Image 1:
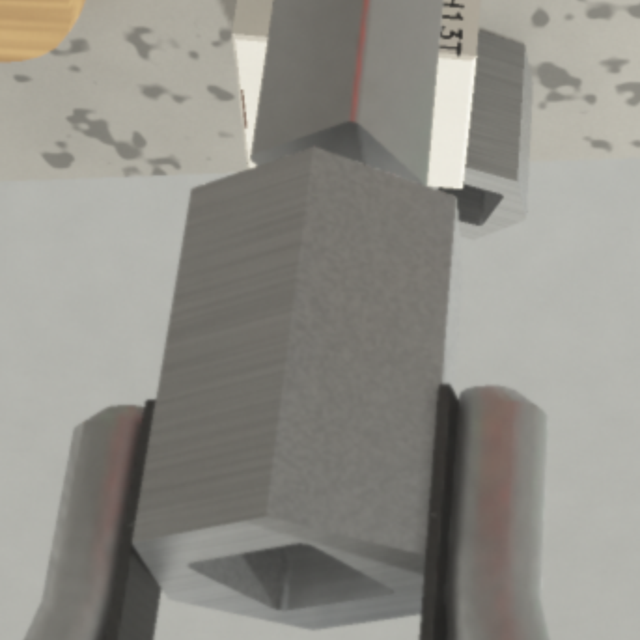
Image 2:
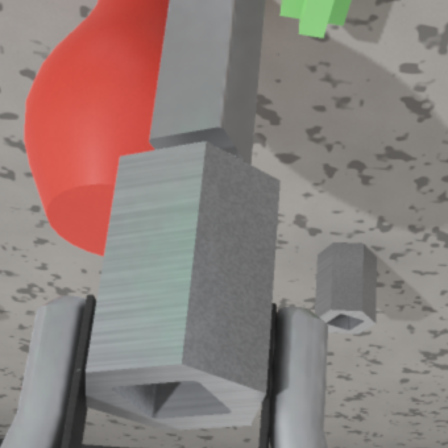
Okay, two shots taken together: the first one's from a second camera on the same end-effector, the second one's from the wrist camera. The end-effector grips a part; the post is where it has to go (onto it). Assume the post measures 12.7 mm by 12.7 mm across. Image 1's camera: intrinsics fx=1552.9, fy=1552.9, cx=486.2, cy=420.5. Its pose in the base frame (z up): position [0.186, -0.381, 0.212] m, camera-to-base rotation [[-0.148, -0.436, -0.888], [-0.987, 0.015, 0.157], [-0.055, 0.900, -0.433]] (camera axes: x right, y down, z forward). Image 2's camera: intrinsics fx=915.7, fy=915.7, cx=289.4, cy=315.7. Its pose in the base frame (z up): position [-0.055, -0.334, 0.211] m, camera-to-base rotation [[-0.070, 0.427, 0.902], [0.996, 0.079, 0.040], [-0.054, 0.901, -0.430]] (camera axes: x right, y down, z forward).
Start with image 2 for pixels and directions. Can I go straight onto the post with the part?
Yes. It's lined up and straight, so slide it straight on.
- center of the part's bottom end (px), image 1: (332, 231)
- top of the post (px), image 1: (339, 173)
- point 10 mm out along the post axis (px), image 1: (329, 262)
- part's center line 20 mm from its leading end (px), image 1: (310, 423)
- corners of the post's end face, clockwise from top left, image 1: (245, 156), (354, 119), (431, 190), (326, 222)
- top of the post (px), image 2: (200, 156)
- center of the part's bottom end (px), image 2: (196, 191)
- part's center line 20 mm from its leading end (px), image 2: (183, 307)
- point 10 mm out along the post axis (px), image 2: (194, 210)
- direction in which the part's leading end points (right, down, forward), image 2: [0.05, -0.90, 0.43]
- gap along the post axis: 6.6 mm
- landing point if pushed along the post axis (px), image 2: (200, 156)
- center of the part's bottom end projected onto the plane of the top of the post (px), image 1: (339, 173)
